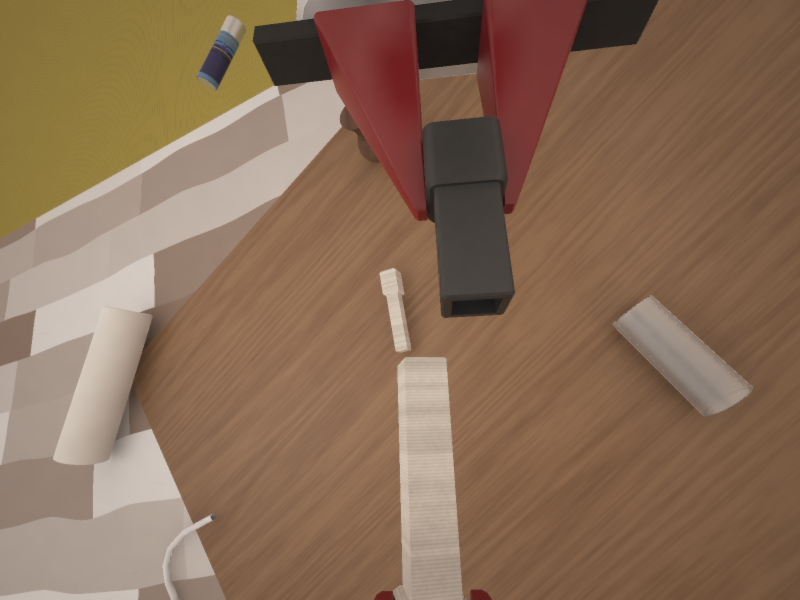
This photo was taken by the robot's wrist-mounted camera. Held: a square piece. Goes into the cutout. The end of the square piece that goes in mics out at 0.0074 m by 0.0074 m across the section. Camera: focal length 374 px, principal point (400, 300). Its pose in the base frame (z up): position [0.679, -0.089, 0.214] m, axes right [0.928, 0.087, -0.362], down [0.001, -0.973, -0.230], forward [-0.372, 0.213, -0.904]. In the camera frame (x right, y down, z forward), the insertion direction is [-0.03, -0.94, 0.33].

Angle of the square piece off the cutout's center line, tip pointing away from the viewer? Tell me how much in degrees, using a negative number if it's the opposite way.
0

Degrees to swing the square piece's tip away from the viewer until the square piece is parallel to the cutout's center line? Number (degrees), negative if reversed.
0

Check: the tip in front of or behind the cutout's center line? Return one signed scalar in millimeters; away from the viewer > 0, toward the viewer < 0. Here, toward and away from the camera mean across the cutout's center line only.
3

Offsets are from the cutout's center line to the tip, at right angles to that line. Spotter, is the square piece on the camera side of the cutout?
No

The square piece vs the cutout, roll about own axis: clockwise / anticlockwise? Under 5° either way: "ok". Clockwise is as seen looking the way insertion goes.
clockwise

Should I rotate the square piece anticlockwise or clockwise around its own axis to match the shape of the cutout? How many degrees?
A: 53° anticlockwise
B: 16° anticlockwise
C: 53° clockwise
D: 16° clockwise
B

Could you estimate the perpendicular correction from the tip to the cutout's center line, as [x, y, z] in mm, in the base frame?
[10.7, 1.7, 0.6]

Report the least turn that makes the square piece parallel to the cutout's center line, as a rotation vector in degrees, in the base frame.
[0, 0, 0]

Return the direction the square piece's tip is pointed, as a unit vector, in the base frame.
[-0.15, 0.99, -0.07]

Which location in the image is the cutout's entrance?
(475, 307)

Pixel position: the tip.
(420, 360)

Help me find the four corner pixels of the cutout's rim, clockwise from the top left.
(452, 301), (502, 298), (496, 312), (451, 315)

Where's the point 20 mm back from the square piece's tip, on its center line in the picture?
(426, 481)

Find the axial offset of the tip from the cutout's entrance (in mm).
8

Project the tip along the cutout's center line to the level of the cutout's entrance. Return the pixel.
(418, 316)

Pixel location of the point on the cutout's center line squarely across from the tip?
(479, 354)
